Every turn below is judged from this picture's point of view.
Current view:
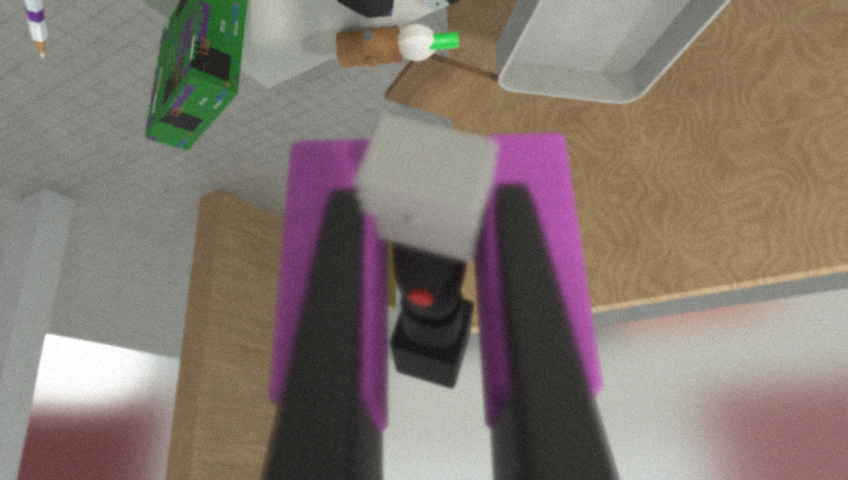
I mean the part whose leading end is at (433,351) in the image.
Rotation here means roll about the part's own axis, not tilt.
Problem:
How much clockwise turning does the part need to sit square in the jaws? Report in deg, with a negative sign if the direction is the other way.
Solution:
-19
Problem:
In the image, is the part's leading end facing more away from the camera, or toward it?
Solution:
Away
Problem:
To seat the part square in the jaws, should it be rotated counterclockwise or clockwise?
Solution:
Counterclockwise
